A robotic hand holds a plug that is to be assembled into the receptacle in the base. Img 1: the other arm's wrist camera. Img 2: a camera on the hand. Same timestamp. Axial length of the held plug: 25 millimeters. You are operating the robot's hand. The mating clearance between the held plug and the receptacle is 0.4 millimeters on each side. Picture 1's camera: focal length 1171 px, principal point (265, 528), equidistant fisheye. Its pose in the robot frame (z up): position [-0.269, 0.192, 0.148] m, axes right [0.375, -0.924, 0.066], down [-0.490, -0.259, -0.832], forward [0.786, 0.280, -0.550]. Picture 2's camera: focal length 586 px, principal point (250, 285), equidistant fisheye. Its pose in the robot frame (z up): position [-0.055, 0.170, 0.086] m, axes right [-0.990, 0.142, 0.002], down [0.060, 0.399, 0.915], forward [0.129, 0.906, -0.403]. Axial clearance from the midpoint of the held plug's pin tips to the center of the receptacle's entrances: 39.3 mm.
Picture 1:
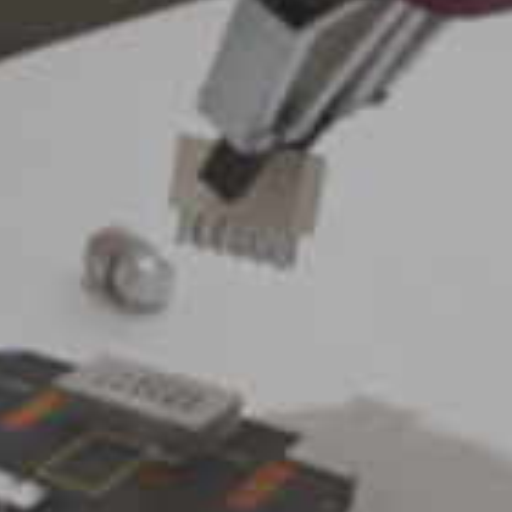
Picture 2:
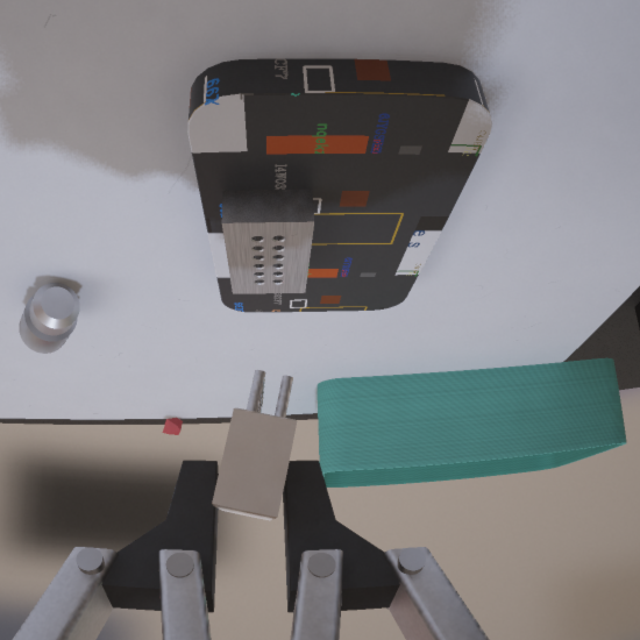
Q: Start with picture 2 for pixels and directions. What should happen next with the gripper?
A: Swing the plug's tail end 12° right, pivoting on its leading end. Shift the plug 21.9 mm farther from the camera. Then slide it straight in.
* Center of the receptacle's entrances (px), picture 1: (147, 388)
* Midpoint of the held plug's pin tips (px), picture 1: (233, 256)
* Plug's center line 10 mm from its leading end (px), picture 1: (241, 212)
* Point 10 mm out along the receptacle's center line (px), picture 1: (148, 351)
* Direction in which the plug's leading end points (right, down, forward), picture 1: [-0.17, 0.91, 0.38]
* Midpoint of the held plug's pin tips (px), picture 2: (271, 390)
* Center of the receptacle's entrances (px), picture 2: (268, 262)
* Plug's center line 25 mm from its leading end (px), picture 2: (245, 512)
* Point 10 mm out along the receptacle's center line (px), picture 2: (269, 297)
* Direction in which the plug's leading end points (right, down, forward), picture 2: [0.21, -0.90, 0.39]
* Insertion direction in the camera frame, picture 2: [0.00, -0.92, 0.40]
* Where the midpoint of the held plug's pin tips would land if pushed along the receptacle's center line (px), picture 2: (269, 220)
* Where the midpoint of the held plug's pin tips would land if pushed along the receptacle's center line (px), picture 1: (224, 412)
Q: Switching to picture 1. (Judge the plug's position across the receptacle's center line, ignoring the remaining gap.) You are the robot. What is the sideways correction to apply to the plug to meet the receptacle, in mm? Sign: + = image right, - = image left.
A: -18.7 mm
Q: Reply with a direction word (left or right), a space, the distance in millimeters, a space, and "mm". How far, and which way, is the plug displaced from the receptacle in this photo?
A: right 18.7 mm
